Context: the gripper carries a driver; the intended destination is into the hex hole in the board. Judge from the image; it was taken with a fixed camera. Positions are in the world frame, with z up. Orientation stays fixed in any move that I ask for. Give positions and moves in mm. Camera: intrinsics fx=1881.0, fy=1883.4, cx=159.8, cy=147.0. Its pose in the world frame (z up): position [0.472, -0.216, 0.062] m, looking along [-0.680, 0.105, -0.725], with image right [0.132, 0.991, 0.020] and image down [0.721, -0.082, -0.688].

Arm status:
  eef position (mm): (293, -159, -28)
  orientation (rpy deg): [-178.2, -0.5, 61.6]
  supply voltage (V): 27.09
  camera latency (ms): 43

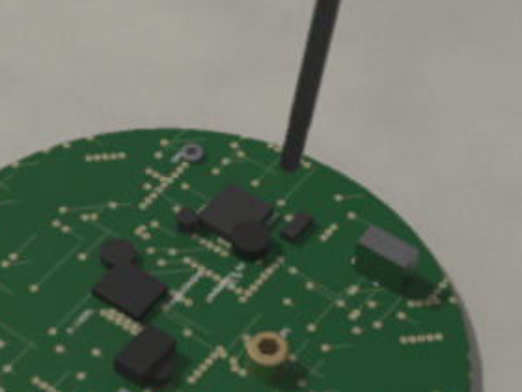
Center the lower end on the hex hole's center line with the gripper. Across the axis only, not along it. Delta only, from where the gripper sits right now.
(0, -1, 0)
